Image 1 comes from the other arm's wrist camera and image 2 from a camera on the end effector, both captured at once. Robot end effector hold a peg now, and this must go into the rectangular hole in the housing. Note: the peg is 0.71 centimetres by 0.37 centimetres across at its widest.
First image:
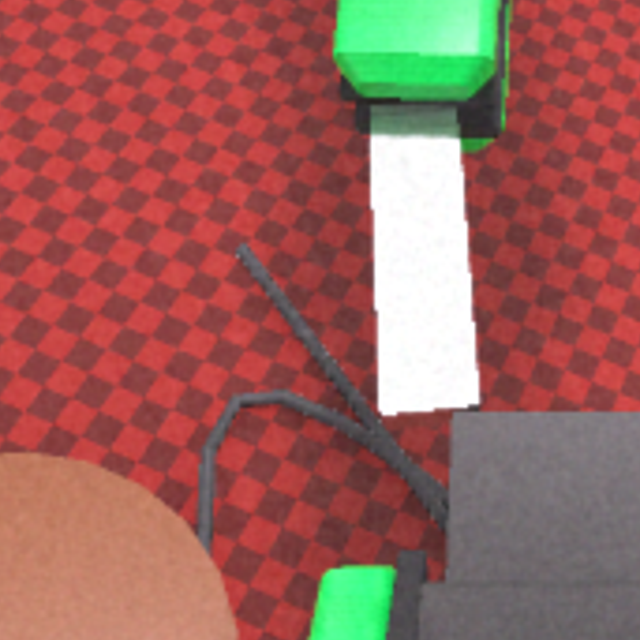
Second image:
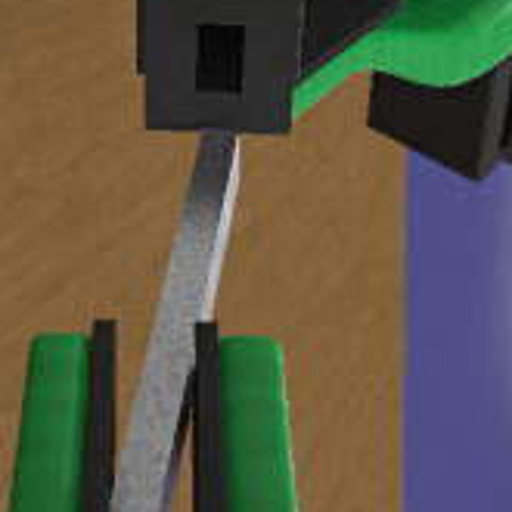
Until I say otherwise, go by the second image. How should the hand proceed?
Tilt the peg's back end 9 degrees right and 6 degrees towards the camera, pivoting on its leading end. Shift the peg 11.2 mm towards the camera. Then push it straight in.
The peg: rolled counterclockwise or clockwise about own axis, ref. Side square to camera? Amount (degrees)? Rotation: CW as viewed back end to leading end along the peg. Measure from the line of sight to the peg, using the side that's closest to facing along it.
counterclockwise, 9 degrees
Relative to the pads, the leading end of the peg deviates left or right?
right
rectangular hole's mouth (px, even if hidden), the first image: (583, 430)
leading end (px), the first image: (431, 417)
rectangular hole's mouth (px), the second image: (220, 58)
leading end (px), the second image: (221, 154)
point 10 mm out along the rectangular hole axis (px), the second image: (219, 123)
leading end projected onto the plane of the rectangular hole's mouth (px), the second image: (221, 149)
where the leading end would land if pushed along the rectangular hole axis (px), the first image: (431, 429)
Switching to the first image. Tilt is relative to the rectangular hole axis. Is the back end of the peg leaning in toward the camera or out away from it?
away
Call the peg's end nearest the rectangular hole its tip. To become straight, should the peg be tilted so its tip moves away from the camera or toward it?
It should be tilted so its tip moves away from the camera.
